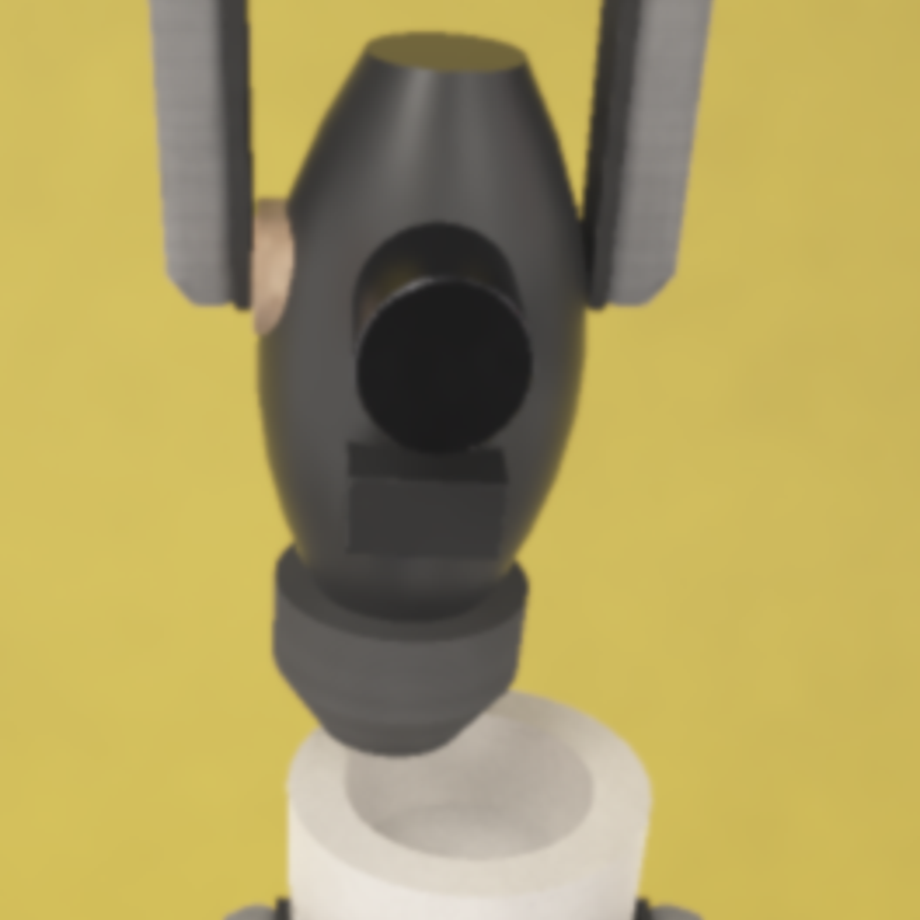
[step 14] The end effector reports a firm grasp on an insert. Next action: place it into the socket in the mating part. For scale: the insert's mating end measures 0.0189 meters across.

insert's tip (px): (390, 715)
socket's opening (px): (468, 782)
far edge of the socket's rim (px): (469, 713)
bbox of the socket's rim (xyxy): [344, 713, 594, 859]
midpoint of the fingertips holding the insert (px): (417, 291)
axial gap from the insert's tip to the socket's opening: 3.5 mm
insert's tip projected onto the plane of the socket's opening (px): (389, 752)
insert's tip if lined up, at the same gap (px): (471, 745)
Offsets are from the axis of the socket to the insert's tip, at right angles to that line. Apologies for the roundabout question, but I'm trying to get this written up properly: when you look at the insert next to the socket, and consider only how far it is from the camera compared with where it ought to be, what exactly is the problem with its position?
It's too far from the camera
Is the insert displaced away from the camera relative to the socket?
Yes
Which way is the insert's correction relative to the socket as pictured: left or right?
Right
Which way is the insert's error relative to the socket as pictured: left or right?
Left
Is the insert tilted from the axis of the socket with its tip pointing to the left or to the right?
left
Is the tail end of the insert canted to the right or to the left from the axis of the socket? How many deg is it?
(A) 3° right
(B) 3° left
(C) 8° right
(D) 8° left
A
